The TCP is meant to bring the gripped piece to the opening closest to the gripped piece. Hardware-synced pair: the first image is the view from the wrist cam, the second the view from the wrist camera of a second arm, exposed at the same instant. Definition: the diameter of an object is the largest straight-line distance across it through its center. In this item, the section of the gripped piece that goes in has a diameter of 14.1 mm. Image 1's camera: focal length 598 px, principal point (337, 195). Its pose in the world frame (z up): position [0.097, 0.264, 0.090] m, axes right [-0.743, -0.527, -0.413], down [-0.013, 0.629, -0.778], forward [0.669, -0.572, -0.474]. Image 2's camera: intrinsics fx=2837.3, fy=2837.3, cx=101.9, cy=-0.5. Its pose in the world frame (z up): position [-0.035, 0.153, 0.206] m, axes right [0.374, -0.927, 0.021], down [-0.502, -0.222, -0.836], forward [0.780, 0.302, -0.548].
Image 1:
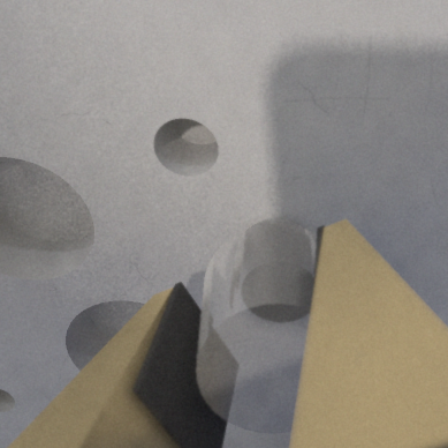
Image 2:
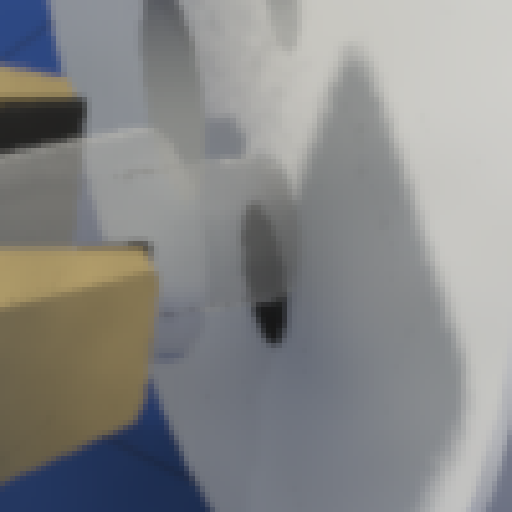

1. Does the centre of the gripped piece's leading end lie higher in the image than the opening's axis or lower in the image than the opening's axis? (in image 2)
higher
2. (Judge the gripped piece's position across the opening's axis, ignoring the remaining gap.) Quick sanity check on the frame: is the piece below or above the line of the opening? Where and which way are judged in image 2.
Above
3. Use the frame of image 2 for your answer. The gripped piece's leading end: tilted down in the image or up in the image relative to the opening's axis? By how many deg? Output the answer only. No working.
0°
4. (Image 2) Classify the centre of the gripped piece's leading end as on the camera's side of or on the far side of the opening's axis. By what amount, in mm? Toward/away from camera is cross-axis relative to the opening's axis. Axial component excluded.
camera's side, 8.7 mm
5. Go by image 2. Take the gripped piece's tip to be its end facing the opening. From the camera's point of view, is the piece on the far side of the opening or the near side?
The near side
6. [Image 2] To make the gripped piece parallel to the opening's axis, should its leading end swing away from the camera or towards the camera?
towards
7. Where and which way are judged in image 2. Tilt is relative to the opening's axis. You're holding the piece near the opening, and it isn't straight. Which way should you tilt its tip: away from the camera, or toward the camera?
toward
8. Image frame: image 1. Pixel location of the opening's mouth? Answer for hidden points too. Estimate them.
(280, 292)
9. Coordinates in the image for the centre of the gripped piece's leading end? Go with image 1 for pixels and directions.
(276, 253)
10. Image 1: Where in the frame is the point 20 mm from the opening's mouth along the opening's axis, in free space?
(273, 376)
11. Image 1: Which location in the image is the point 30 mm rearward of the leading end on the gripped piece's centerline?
(276, 362)
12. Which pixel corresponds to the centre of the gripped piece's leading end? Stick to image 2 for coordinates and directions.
(268, 227)
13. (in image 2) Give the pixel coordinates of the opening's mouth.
(263, 273)
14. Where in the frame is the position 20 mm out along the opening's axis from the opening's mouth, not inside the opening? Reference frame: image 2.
(69, 303)
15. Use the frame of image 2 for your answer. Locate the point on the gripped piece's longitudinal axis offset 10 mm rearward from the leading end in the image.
(174, 240)
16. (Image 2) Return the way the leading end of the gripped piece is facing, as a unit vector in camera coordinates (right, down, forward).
[0.92, -0.10, 0.39]
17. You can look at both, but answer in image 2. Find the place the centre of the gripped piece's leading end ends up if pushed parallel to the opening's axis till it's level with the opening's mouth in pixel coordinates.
(280, 225)
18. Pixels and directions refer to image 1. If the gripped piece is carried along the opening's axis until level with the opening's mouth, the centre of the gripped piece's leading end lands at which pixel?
(276, 249)
